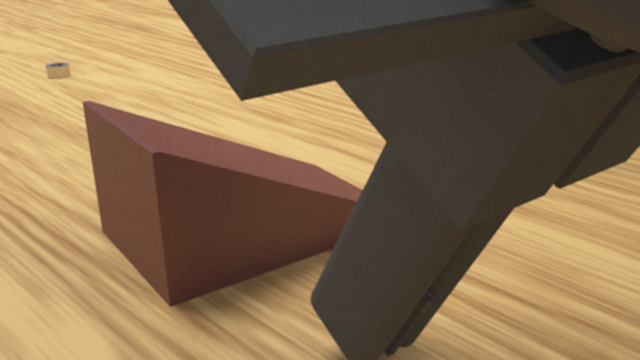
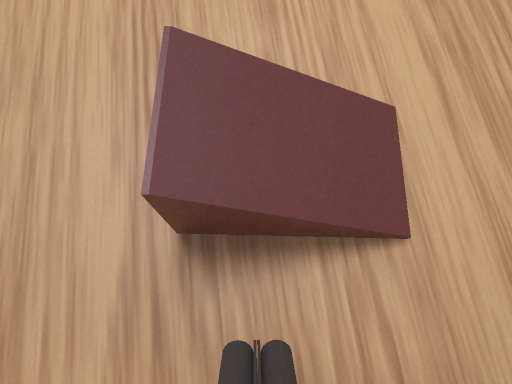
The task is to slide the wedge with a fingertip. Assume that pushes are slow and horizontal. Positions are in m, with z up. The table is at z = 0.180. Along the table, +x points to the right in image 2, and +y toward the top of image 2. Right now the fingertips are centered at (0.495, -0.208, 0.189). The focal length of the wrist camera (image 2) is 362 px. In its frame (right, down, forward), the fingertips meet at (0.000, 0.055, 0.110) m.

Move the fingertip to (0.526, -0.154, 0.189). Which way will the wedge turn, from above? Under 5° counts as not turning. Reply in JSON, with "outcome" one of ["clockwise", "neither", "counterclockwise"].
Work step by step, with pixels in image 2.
The push goes from (257, 373) to (344, 203).
In image 2, it goes mostly up.
The center of mass is at (260, 150). Projected to the push's height, it's at (260, 157).
The push's line passes right of the center of mass.
Pushing up, right of the center of mass, turns it counterclockwise.
Answer: {"outcome": "counterclockwise"}

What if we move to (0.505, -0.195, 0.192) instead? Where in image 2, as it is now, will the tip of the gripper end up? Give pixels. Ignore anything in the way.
(286, 327)

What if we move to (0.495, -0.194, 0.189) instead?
(257, 325)

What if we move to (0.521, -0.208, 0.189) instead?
(341, 373)
